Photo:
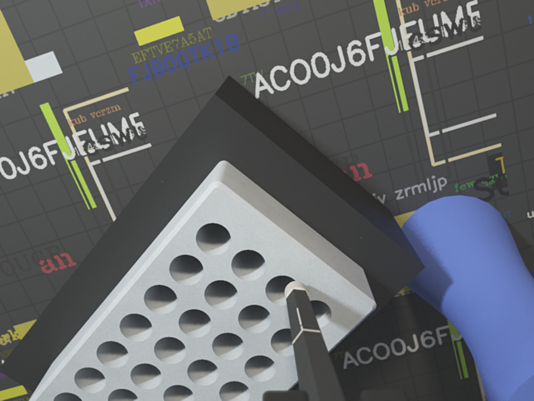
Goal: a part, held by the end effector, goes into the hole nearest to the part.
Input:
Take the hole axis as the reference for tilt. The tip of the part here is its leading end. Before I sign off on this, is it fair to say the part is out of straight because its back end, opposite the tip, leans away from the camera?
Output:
No
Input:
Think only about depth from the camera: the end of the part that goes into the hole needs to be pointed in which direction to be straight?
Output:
Toward the camera
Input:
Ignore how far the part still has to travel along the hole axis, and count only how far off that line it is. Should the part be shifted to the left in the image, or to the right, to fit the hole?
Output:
It should be shifted to the left.
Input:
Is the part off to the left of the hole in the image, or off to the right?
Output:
It's off to the right.
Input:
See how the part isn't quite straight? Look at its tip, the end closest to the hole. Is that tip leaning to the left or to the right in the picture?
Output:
Left
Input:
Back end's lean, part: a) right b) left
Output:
a
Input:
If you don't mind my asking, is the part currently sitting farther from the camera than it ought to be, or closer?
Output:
closer
